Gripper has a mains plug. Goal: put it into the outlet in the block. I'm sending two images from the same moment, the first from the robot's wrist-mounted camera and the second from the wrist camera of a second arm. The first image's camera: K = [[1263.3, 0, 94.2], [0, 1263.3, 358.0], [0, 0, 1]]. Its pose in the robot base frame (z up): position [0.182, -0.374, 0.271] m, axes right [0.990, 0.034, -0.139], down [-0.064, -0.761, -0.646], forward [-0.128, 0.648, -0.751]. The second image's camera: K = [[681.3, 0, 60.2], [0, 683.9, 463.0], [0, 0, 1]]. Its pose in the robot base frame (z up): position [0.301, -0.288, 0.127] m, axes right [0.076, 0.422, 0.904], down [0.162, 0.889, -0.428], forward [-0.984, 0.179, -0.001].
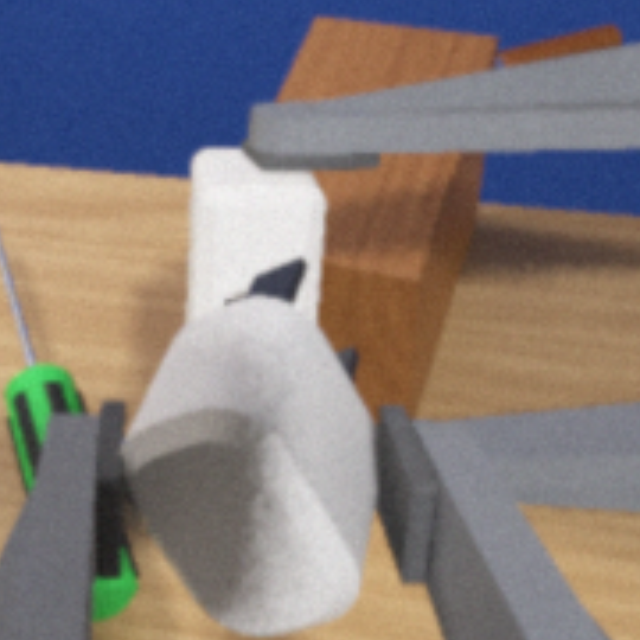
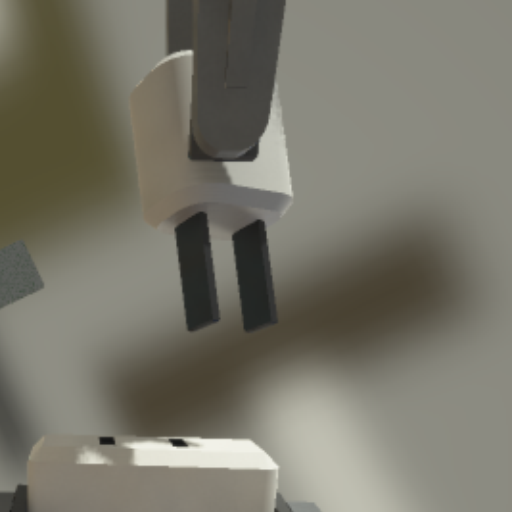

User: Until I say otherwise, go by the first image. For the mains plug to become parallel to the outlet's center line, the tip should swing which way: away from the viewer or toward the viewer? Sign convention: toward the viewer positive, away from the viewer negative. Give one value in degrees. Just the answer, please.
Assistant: -4
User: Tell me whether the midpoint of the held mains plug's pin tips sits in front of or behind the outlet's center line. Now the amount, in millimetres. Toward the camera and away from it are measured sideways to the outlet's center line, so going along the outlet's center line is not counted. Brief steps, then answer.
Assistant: The first image: tip at (307, 314), outlet at (249, 353)
The second image: tip at (233, 328), outlet at (142, 441)
Let g be the gap along the axis, d the offset away from the first image's camera, and s the offset to the right in the first image
s ≈ 8.1 mm
In the first image it looks -3.1 mm out along the axis: 0.4 g + 0.92 d - 0.05 s = -3.1
In the second image it looks 19.4 mm out along the axis: 0.98 g - 0.07 d - 0.17 s = 19.4
Solving: g = 20.4 mm, d = -11.8 mm
Answer: in front, 11.8 mm
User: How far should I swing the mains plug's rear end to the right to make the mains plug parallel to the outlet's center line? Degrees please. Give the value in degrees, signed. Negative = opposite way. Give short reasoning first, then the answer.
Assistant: Tip at (307, 314)
30 mm back along its center line: (258, 464)
If it were straight, that would be at (347, 431)
The difference has a component of 94.5 px to the left
At about 10.68 px/mm, that's 94.5 / 10.68 = 8.8 mm
Its rear end leans asin(8.8 / 30) = 17° that way, so its tip points to the right
Answer: 17
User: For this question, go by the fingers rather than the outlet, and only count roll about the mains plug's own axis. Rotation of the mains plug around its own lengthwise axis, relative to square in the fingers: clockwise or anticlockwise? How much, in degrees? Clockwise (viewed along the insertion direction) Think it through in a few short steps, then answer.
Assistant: Across its tip, its midline runs from (283, 323) to (332, 304)
Square in the fingers, that would run from (280, 310) to (335, 318)
So it's rolled about 33° anticlockwise
Answer: anticlockwise, 33 degrees
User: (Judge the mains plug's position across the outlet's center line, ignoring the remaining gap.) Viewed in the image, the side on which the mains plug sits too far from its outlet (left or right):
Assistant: Right
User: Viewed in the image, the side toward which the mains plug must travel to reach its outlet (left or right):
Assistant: Left
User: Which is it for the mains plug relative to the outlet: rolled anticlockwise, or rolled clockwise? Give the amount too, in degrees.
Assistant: anticlockwise, 32 degrees
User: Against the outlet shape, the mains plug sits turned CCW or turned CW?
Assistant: CCW
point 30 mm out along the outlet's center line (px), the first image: (271, 457)
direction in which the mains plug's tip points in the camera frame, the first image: [0.29, -0.51, 0.81]
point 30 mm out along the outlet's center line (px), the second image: (151, 267)
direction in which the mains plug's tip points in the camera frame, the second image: [0.11, 0.99, -0.05]
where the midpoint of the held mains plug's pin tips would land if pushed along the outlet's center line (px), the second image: (223, 449)
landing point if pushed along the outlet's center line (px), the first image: (288, 257)
